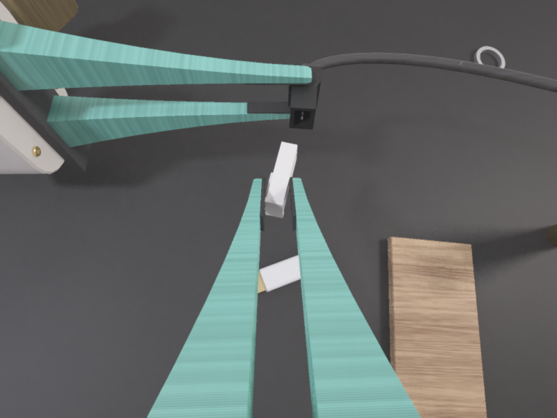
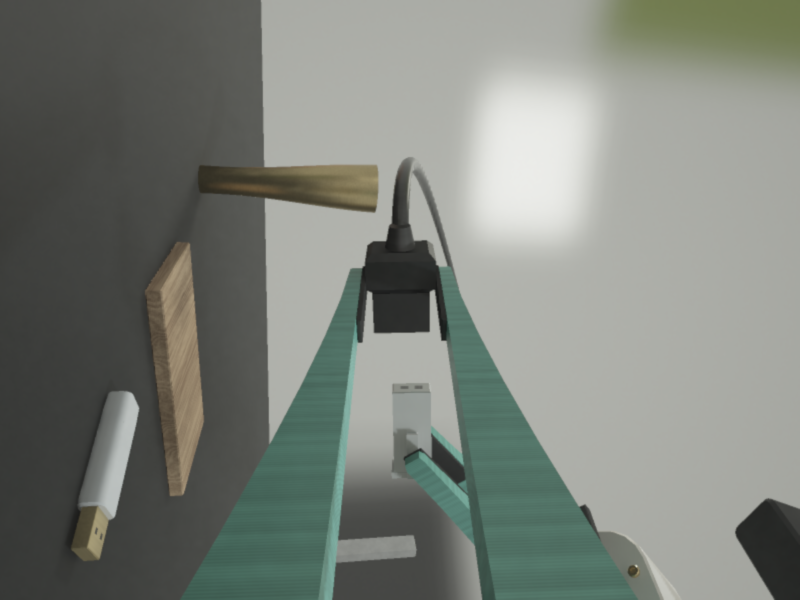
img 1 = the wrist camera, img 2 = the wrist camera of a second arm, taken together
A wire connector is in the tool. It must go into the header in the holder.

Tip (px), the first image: [289, 150]
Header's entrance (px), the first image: [302, 119]
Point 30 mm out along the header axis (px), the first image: [298, 177]
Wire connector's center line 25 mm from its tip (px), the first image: [275, 202]
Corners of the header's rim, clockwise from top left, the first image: [294, 110], [311, 111], [308, 127], [293, 126]
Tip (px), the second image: [411, 387]
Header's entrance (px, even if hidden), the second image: [401, 324]
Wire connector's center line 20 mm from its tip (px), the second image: [412, 447]
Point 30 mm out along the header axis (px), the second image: [403, 409]
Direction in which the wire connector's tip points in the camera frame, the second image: [-0.01, -0.96, -0.27]
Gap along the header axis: 19 mm
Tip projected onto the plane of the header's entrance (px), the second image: [410, 331]
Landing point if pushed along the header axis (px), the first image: [292, 114]
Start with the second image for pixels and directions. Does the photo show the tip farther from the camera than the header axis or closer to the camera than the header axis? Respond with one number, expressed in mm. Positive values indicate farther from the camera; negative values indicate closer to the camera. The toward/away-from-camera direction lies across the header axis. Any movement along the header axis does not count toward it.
-5
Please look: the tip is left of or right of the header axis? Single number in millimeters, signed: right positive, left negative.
+3
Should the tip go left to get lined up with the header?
Yes
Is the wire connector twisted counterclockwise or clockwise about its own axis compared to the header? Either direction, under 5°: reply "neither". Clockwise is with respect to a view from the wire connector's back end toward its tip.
neither
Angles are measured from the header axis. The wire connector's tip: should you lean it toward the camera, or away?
toward
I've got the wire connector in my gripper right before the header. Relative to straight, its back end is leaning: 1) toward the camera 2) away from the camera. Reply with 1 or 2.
1
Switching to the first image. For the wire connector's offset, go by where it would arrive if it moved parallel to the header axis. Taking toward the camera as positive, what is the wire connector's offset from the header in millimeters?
3 mm
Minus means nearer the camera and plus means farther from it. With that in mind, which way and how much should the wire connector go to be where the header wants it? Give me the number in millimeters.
+3 mm
